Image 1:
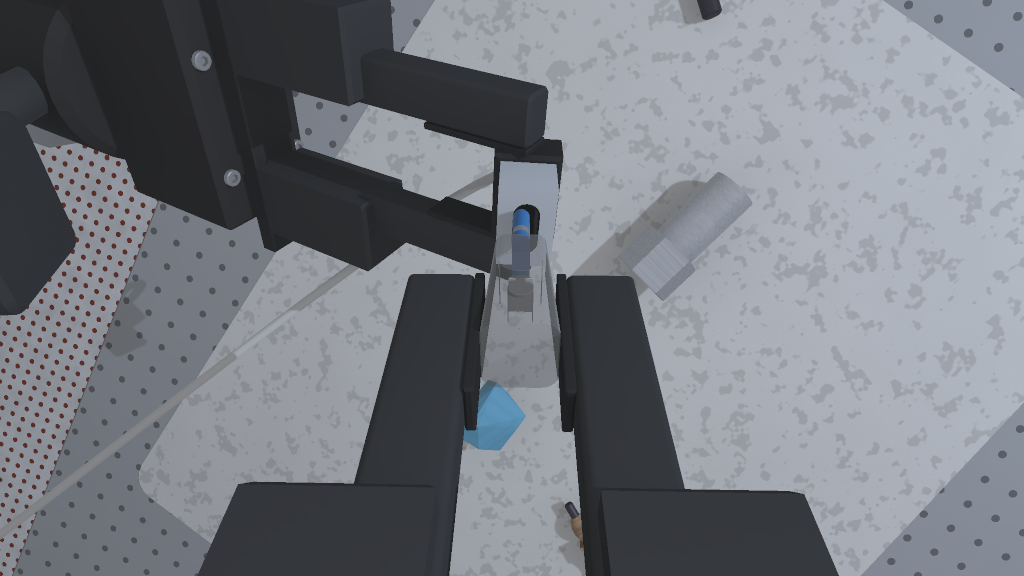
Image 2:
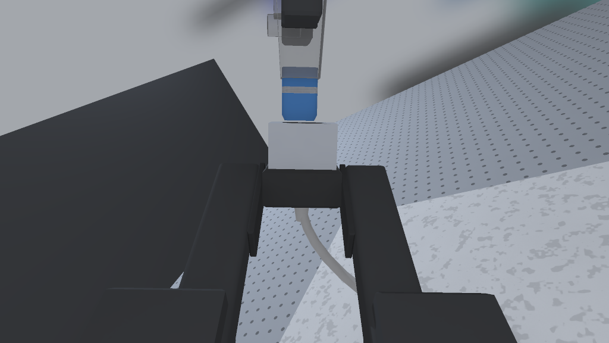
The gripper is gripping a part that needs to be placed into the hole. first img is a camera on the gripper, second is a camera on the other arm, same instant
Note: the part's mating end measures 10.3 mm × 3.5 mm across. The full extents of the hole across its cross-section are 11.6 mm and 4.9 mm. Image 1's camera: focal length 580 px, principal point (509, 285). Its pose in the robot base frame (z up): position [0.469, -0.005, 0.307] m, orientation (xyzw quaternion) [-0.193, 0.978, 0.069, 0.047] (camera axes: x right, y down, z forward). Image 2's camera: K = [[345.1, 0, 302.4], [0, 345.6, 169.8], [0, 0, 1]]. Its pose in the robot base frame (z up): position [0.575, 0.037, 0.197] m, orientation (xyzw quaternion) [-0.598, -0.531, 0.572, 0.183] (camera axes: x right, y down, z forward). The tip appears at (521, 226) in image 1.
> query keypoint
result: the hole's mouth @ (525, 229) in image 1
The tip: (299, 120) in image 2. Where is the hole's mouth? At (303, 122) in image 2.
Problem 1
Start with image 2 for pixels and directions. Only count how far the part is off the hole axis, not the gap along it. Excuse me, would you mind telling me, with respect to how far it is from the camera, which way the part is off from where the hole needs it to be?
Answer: Too near the camera
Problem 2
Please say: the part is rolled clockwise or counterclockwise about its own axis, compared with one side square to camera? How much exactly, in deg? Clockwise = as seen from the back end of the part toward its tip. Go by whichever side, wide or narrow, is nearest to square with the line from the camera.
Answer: 3° counterclockwise
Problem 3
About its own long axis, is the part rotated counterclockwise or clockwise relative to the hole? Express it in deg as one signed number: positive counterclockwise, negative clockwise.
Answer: 3
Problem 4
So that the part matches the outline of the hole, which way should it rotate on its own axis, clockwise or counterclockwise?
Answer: clockwise
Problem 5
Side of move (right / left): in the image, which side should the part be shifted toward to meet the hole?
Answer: Right
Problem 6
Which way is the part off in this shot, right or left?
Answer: It's off to the left.
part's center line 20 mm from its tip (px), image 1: (520, 282)
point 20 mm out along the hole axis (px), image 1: (525, 285)
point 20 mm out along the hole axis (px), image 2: (304, 51)
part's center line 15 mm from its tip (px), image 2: (300, 67)
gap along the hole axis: 0.0007 m
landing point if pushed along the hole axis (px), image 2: (299, 122)
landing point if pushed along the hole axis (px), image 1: (521, 224)
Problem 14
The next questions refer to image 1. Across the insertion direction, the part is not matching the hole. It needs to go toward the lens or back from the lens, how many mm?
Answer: Back from the lens, 1.1 mm.
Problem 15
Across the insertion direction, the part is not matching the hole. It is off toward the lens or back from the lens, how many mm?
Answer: Toward the lens, 1.1 mm.
